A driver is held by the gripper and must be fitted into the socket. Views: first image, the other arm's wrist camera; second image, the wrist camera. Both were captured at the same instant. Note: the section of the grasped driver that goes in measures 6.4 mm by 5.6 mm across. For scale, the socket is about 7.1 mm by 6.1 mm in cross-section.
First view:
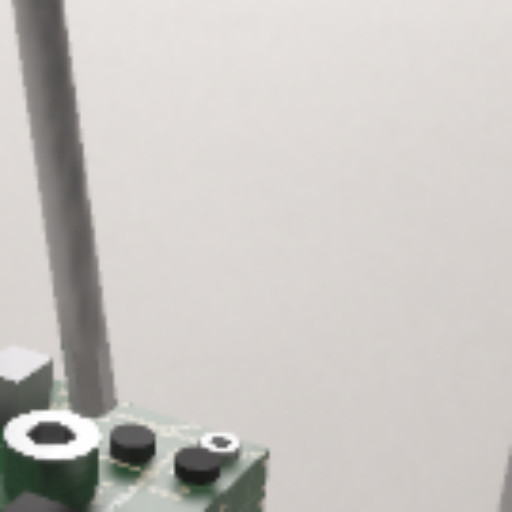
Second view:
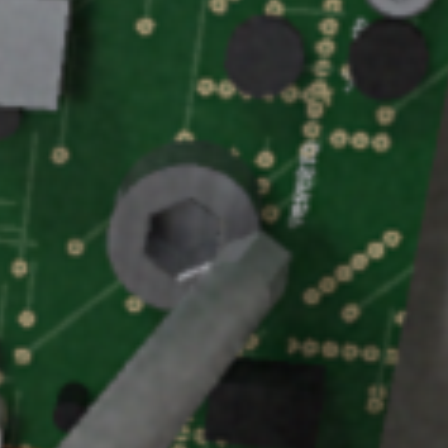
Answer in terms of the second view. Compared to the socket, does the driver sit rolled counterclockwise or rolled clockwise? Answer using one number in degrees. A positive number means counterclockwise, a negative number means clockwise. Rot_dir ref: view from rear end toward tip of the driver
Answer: 0
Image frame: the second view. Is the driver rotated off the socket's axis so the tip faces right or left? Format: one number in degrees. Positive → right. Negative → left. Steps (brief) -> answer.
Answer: Tip at [256, 265]
30 mm back along its center line: [174, 371]
If it were straight, that would be at [246, 379]
The difference has a component of 72.6 px left
At about 13.0 px/mm, that's 72.6 / 13.0 = 5.6 mm
Its rear end leans asin(5.6 / 30) = 11° that way, so its tip points right
So: 11
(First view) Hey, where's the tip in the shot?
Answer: [94, 410]
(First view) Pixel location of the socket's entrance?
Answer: [52, 434]
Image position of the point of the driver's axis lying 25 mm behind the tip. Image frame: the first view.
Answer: [70, 238]
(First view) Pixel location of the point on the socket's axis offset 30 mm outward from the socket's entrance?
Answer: [57, 238]
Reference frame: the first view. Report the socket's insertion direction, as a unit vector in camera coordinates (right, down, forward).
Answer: [-0.02, 0.89, 0.46]
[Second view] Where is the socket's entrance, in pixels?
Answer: [183, 238]
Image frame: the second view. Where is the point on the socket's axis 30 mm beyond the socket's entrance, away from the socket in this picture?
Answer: [165, 346]
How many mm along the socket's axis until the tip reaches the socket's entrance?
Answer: 6.0 mm
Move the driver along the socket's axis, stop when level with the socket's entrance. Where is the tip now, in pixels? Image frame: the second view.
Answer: [258, 245]
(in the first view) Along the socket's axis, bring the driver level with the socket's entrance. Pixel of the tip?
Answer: [92, 448]
